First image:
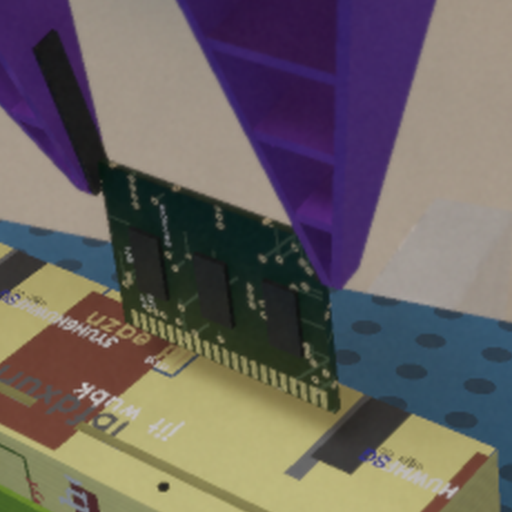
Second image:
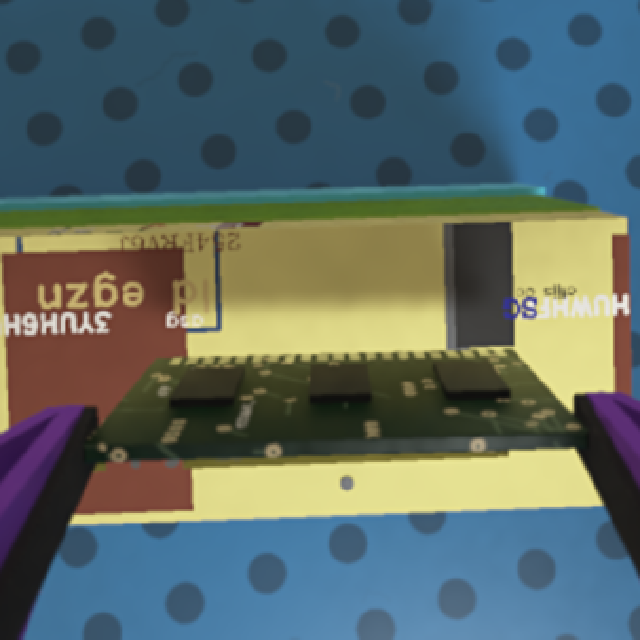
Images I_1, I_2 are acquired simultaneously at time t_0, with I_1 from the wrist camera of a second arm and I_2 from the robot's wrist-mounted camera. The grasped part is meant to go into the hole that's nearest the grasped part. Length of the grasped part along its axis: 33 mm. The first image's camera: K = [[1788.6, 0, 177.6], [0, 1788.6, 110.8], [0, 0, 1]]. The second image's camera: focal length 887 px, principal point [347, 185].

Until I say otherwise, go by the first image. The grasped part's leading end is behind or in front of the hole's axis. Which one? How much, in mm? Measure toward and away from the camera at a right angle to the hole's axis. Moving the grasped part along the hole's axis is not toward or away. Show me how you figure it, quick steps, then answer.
The first image: leading end at [228, 364], hole at [179, 473]
The second image: leading end at [335, 359], hole at [346, 455]
Let g be the gap along the axis, d the offset away from the first image's camera, and s the offset to the right in the first image
s ≈ 10.7 mm
In the first image it looks 16.1 mm out along the axis: 0.75 g + 0.67 d - 0.02 s = 16.1
In the second image it looks -11.7 mm out along the axis: 0.33 g - 0.68 d - 0.65 s = -11.7
Solving: g = 10.8 mm, d = 12.2 mm
Answer: behind, 12.2 mm
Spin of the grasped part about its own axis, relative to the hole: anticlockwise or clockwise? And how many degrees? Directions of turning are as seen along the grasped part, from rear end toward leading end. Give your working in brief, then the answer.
Across its leading end, its midline runs from [129, 321] to [336, 411]
Matched to the hole, that would run from [129, 322] to [337, 410]
So it's rolled about 0°
Answer: 0°
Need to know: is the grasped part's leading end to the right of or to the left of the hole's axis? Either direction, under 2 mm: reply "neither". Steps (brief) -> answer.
Leading end at [228, 364], hole at [179, 473]
Gap along the axis ≈ 10.9 mm
Pushed straight in, it lands at [235, 415]
Its miss has a component of 64.7 px to the right
Scale that way ≈ 6.05 px/mm
Offset = 64.7 / 6.05 = 10.7 mm
Answer: right
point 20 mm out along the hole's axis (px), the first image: [163, 377]
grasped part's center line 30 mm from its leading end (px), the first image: [207, 214]
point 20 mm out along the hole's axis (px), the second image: [349, 514]
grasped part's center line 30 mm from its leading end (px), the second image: [337, 435]
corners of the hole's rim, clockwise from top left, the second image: [182, 453], [508, 442], [508, 457], [183, 468]
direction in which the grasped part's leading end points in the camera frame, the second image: [-0.02, -0.04, 1.00]
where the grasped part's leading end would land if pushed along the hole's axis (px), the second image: [335, 340]
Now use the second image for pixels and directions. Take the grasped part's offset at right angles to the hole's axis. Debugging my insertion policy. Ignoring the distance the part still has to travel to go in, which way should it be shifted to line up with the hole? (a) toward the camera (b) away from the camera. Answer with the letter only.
b
